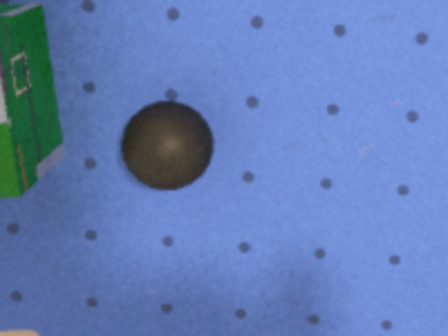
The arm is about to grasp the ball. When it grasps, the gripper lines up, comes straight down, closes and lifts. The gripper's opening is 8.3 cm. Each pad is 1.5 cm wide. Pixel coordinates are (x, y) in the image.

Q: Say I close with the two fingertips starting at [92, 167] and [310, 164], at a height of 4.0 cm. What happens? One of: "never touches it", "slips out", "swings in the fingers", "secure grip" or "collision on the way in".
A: never touches it
